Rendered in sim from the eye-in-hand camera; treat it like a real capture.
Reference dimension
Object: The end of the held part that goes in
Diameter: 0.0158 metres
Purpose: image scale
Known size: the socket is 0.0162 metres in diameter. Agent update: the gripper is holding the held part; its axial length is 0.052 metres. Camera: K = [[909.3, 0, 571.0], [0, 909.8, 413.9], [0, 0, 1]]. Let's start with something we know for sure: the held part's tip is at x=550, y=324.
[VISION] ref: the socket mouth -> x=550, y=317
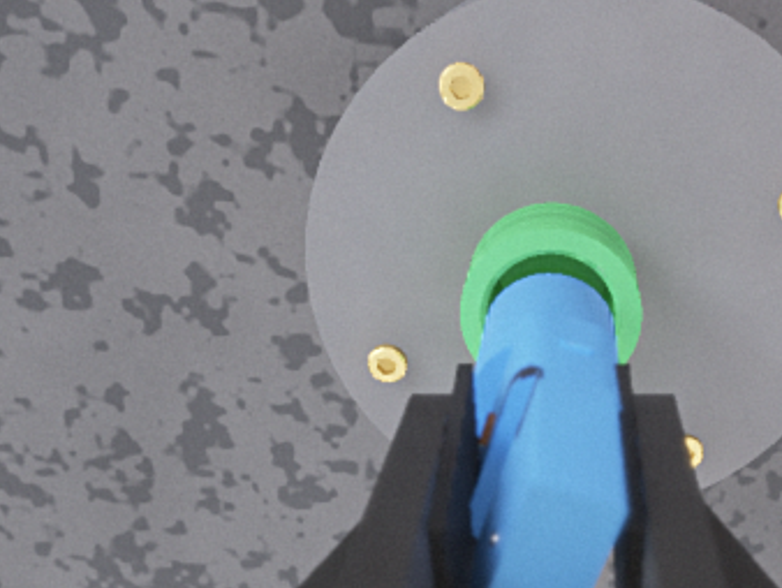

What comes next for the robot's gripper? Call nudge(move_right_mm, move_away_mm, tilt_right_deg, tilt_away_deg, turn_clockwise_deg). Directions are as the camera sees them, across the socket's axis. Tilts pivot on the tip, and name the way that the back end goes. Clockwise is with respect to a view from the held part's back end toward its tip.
nudge(0.0, 0.0, 0, 0, 0)
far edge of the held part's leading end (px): x=548, y=369
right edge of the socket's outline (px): x=615, y=321
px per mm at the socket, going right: 8.0
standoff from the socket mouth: 2.2 mm
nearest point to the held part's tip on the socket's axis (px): x=550, y=324
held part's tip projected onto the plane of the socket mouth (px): x=550, y=317
